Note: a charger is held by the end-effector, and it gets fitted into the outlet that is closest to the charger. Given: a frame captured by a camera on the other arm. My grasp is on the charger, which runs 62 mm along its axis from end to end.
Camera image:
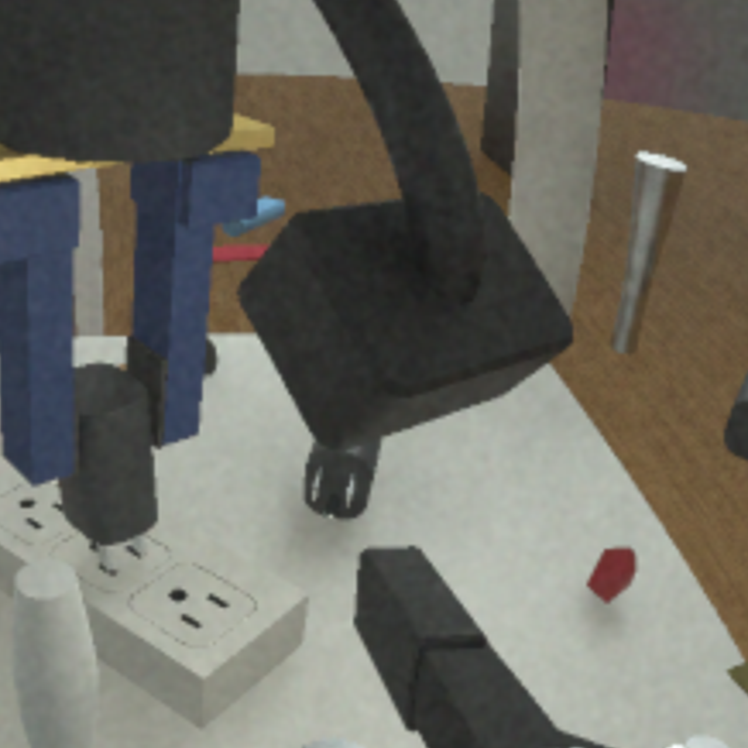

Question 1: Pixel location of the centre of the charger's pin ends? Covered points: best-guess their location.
(114, 551)

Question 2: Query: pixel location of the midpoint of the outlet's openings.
(110, 553)

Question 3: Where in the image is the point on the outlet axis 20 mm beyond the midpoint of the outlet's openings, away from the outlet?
(108, 505)

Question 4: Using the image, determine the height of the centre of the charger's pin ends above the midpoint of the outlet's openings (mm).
2.3

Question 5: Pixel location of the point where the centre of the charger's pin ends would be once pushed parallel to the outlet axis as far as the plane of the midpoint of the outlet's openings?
(114, 556)

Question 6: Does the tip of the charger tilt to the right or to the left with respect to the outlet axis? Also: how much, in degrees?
3° right

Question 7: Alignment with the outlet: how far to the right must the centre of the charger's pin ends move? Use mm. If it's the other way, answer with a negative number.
-1.4

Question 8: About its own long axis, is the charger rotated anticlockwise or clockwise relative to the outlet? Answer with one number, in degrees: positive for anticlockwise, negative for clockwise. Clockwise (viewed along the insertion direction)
-13

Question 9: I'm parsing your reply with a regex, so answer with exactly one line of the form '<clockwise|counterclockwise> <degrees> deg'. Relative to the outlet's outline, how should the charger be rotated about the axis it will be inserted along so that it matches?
counterclockwise 13 deg
